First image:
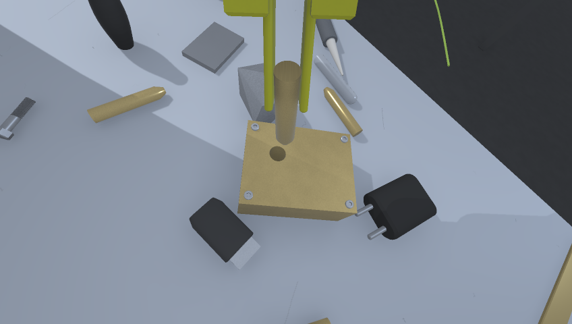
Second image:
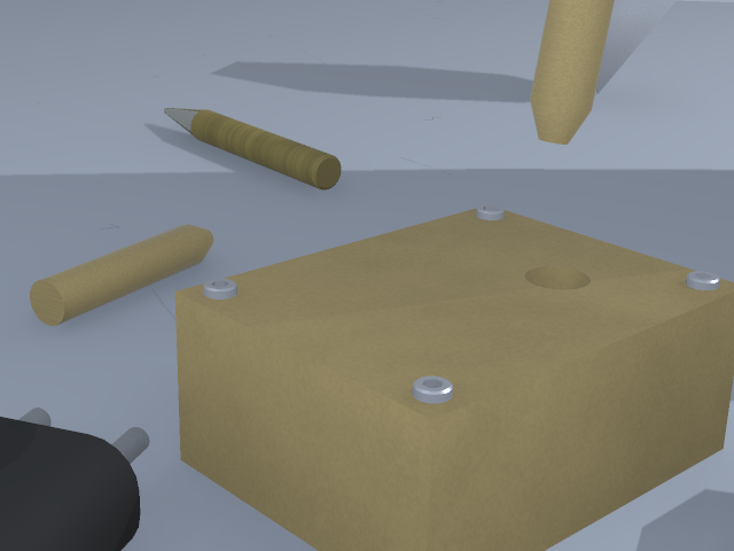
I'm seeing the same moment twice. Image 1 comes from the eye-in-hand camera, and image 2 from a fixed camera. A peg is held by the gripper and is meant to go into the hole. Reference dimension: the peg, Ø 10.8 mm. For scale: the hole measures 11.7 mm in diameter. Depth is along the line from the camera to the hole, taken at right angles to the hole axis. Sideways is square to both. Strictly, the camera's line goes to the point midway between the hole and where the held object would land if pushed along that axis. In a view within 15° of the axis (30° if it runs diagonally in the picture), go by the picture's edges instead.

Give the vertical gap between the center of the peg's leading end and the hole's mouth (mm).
24

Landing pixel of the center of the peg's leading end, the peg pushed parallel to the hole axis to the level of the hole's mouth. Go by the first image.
(277,157)

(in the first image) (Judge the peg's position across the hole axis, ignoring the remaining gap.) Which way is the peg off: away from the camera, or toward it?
toward

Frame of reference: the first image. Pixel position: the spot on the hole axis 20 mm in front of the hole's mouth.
(283,140)

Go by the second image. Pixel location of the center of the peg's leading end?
(553,141)

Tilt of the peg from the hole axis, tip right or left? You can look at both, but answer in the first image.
right

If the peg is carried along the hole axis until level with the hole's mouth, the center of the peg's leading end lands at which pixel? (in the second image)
(542,272)

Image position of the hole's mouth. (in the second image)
(557,277)

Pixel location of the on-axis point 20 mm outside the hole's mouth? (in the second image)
(566,169)

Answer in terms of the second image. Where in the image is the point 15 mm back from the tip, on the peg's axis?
(570,55)

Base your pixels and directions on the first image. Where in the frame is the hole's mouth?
(277,153)

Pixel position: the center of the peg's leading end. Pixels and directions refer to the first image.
(284,141)

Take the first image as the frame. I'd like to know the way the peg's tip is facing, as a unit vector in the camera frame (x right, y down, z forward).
[-0.01, 0.40, 0.91]

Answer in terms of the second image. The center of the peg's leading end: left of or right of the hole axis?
left

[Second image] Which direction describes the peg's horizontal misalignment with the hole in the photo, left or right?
Left

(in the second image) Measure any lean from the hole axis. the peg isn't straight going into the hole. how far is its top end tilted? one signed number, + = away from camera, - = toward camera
+9°

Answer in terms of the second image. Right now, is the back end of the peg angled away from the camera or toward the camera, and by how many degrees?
Away from the camera, 9 degrees
